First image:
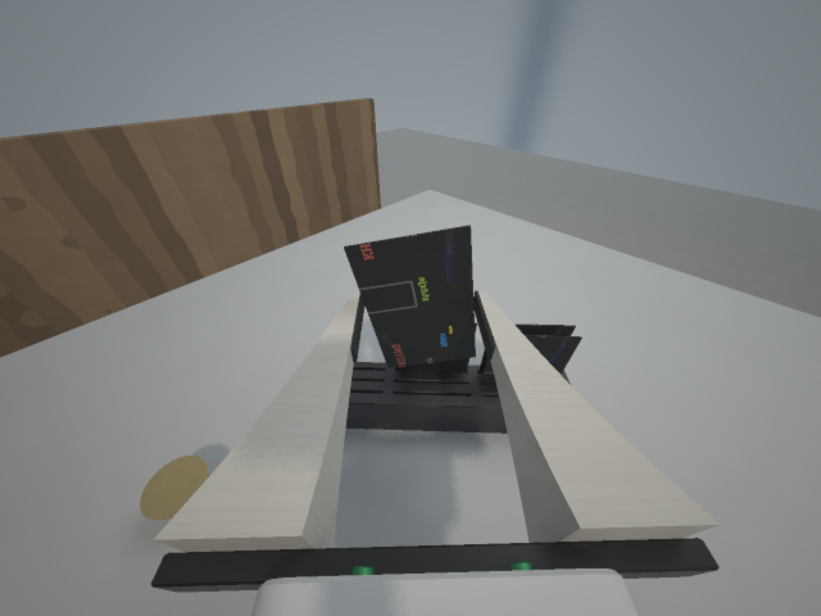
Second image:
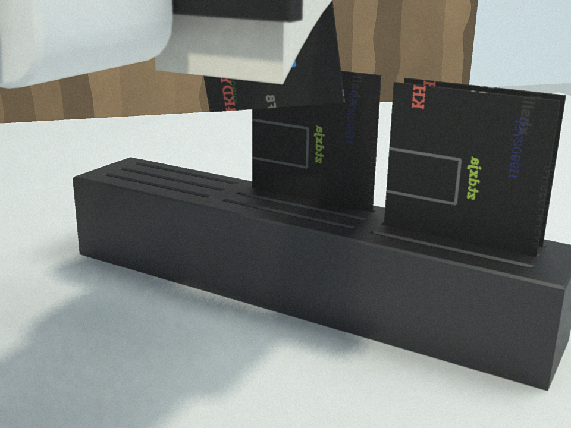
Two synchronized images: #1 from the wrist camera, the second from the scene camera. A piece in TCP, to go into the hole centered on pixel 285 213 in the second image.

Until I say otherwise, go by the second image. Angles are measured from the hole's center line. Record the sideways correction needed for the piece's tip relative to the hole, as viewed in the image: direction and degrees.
Left, 9°
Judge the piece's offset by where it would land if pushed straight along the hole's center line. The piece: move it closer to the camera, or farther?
Farther
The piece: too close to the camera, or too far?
Too close
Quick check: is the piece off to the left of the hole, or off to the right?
It's off to the left.
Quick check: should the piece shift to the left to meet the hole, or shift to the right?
It should shift to the right.
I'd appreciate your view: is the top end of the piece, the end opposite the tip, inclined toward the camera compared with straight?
No
